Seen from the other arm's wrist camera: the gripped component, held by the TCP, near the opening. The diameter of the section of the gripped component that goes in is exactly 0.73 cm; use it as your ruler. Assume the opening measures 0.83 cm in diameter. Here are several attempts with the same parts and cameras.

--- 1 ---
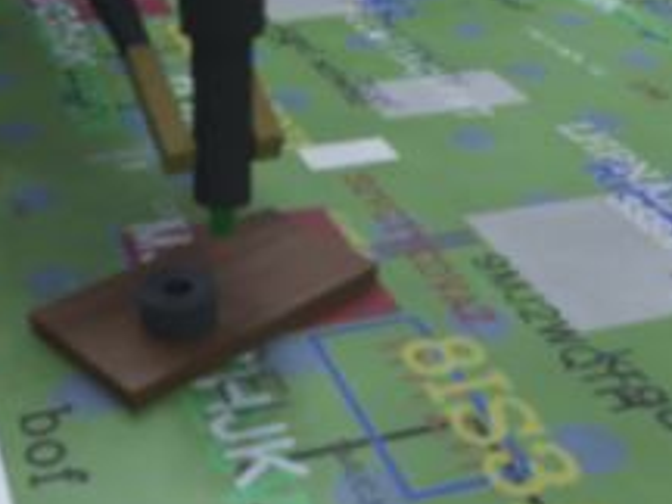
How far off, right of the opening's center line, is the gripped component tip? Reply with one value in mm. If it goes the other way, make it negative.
12.5

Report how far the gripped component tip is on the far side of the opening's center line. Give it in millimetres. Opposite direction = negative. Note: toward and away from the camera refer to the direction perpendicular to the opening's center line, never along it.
3.3
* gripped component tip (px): x=222, y=231
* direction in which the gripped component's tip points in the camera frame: [-0.02, 0.83, 0.55]

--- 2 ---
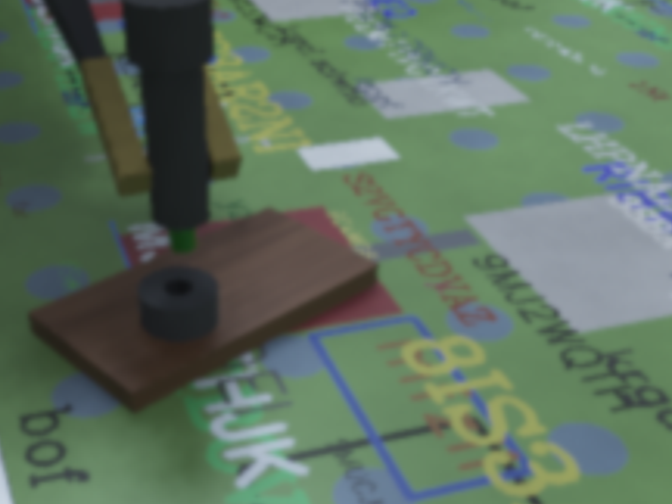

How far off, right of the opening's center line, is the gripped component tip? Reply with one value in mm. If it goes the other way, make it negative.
1.9

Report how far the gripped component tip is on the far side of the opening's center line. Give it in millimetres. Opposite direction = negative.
-0.3
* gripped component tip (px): x=183, y=247
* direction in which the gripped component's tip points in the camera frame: [0.00, 0.77, 0.64]

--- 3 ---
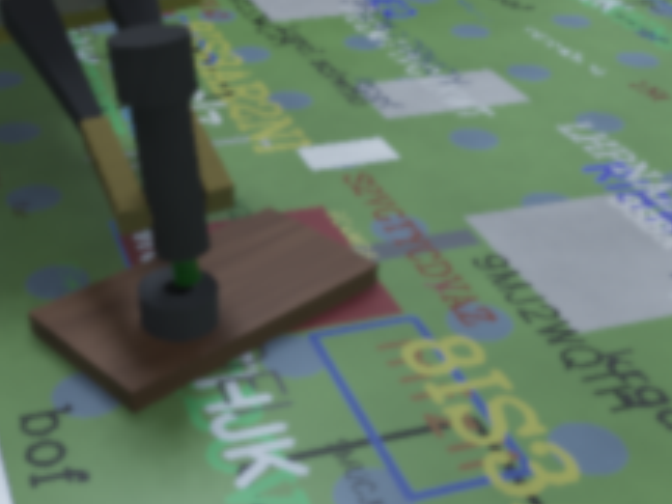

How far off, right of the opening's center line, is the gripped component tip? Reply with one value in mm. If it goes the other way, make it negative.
2.7

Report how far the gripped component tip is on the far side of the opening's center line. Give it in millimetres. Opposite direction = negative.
2.5
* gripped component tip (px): x=187, y=280
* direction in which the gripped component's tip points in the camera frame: [0.10, 0.82, 0.56]

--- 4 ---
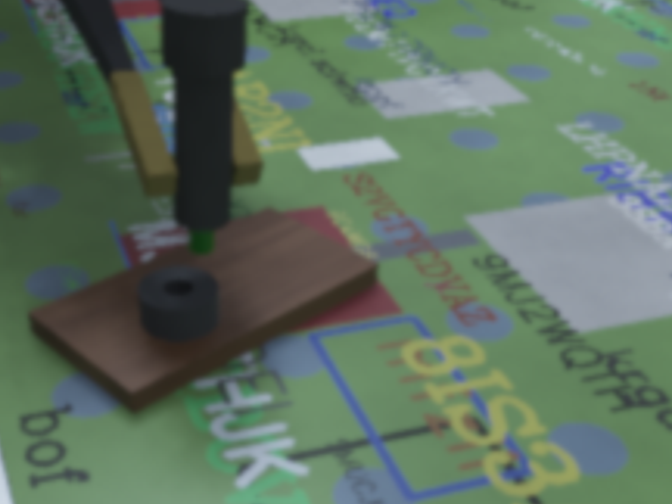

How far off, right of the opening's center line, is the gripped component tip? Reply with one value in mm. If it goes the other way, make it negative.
6.8

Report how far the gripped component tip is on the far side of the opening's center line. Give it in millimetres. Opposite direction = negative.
6.9
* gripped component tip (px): x=201, y=248
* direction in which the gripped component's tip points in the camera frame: [-0.05, 0.79, 0.62]

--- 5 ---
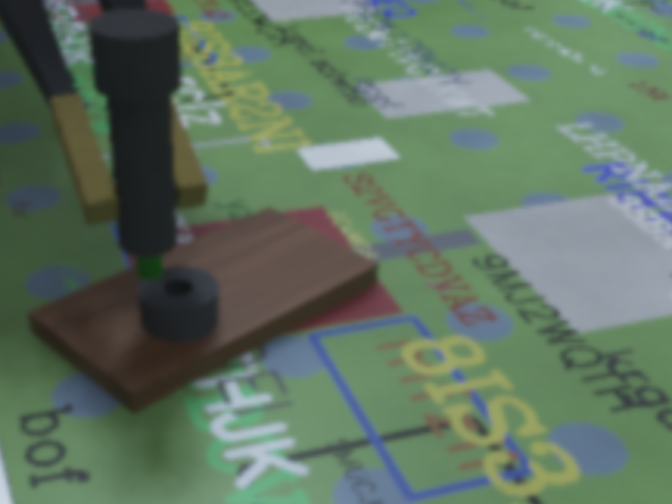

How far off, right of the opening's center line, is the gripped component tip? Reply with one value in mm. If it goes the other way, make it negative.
-7.2

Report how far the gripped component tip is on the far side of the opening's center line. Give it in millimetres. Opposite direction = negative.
-1.8
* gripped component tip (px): x=150, y=273
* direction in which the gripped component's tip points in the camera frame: [-0.02, 0.78, 0.63]

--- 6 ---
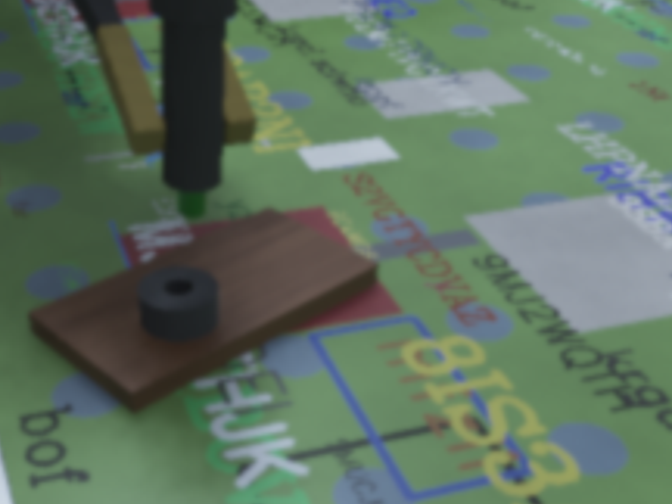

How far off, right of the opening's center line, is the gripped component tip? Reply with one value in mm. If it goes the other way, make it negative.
4.6

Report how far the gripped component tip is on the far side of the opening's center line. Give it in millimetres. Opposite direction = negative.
2.2
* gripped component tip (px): x=192, y=212
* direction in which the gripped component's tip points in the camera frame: [-0.05, 0.79, 0.61]

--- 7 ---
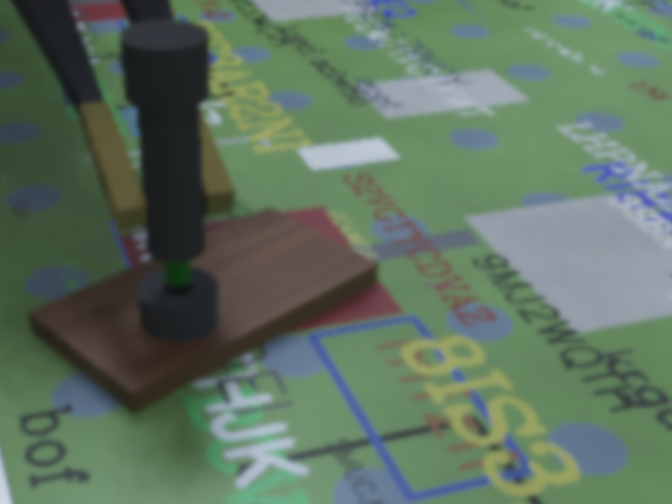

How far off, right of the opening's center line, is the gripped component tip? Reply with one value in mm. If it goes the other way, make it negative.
0.0

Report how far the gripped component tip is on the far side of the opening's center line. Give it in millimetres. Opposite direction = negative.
0.0
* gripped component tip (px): x=177, y=278
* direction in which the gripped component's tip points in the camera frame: [-0.01, 0.78, 0.63]

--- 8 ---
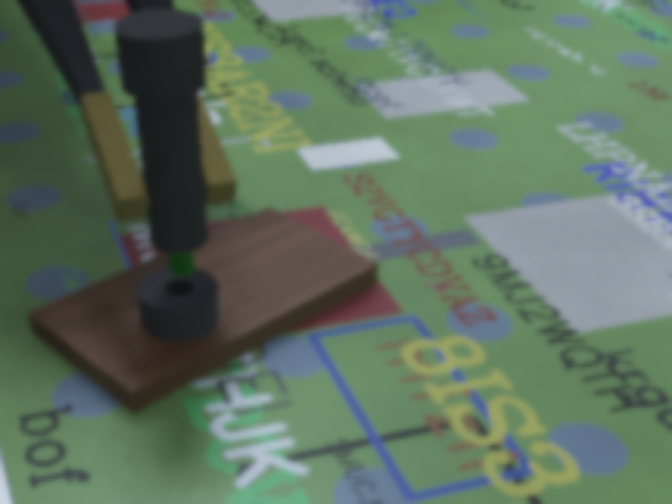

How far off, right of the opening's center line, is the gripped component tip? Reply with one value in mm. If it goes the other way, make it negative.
1.3

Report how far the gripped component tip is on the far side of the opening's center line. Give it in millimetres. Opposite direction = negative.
1.0
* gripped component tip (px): x=182, y=269
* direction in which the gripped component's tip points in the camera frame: [0.03, 0.77, 0.63]
